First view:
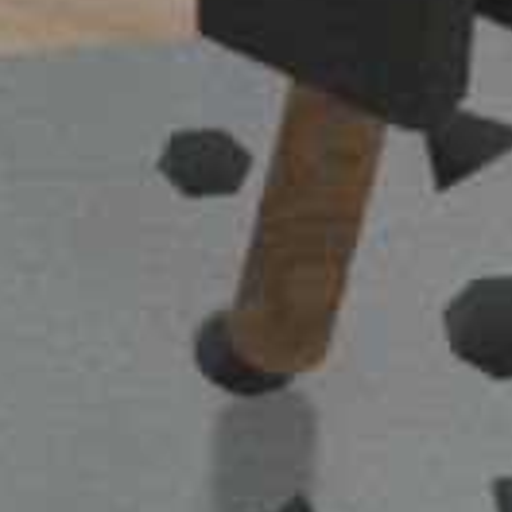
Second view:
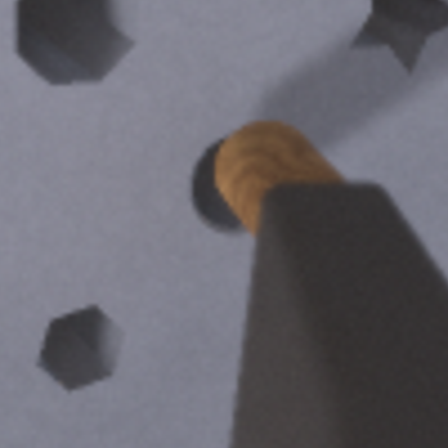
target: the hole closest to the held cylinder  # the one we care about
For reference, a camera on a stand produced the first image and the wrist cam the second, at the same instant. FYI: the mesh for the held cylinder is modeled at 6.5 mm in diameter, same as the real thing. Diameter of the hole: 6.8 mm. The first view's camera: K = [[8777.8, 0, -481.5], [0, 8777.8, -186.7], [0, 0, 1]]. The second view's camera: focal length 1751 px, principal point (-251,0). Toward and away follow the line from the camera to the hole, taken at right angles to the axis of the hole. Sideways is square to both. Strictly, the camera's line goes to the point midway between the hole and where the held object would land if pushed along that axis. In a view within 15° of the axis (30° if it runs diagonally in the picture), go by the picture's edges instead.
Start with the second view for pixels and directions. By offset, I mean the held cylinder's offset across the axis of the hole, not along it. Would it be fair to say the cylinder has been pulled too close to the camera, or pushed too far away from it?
pulled
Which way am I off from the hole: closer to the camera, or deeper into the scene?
Closer to the camera.
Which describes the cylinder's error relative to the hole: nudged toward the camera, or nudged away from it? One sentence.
It's nudged toward the camera.
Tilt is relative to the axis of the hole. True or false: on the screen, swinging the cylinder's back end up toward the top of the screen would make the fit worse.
False
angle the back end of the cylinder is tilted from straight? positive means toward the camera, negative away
+8.4°
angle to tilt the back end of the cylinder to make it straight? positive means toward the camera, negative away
-8.4°
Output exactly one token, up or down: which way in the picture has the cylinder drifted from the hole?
up
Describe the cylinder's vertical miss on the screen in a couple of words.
Too far up
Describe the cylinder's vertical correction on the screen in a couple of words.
Move it down
